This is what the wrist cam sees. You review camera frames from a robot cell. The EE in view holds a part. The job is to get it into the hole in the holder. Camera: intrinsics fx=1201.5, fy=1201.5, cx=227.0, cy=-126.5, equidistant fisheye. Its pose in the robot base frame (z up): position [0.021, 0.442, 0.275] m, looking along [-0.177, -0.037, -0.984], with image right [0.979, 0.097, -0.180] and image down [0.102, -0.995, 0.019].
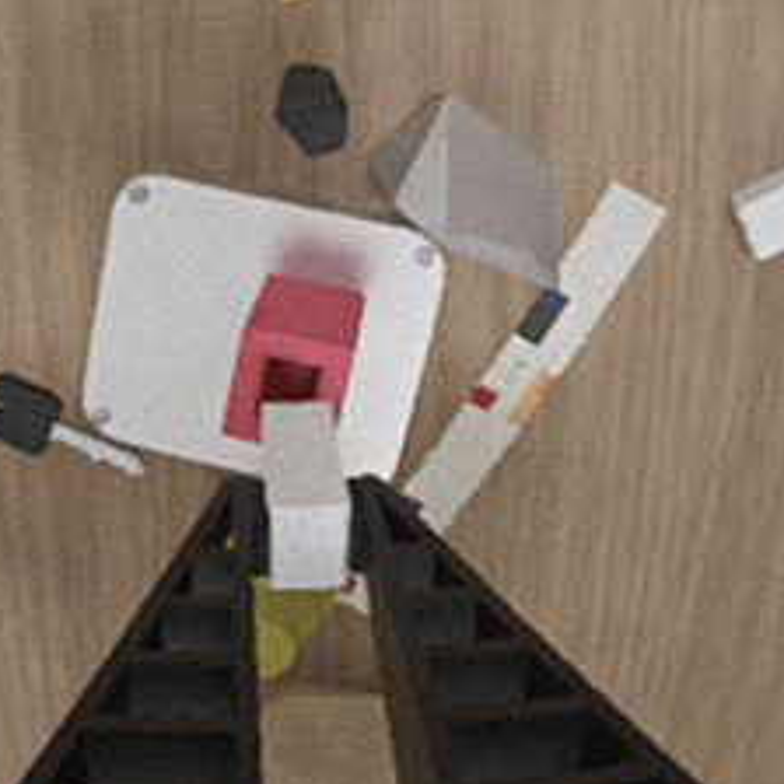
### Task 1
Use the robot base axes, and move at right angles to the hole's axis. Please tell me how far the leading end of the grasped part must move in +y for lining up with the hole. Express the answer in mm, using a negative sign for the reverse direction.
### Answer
-15.7
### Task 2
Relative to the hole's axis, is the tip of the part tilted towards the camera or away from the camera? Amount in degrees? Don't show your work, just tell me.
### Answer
Away, 4 degrees
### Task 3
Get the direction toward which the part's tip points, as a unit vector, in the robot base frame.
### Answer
[-0.18, -0.04, -0.98]
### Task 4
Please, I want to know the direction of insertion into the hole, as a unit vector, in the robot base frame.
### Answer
[0.00, 0.00, -1.00]
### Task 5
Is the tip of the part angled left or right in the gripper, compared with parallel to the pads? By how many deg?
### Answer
0 degrees
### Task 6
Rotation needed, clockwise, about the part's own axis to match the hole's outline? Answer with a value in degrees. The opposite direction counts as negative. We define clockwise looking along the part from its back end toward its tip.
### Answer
10
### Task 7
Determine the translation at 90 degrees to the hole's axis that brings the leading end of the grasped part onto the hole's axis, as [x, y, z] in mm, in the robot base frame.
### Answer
[-6.1, -15.7, 0.0]
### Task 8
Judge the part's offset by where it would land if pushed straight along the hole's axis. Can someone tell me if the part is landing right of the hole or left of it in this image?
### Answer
It's landing right of it.
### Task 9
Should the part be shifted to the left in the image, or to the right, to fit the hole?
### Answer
It should be shifted to the left.
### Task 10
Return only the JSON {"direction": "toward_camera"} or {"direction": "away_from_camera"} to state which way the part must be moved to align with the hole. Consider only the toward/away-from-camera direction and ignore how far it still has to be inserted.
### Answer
{"direction": "away_from_camera"}
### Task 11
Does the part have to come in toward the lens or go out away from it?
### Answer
out
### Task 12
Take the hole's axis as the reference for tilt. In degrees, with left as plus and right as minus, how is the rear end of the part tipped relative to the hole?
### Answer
-10°
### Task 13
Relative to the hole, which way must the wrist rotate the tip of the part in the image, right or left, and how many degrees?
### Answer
Right, 10 degrees
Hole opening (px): [286, 395]
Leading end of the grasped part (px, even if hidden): [295, 438]
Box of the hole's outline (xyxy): [251, 357, 322, 431]
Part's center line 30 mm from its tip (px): [305, 528]
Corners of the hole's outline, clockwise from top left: [264, 357], [322, 370], [307, 431], [251, 419]
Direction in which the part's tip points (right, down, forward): [0.00, 0.00, 1.00]
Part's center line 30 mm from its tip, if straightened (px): [268, 530]
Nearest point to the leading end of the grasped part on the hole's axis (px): [249, 509]
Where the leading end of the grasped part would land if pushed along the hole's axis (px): [324, 332]
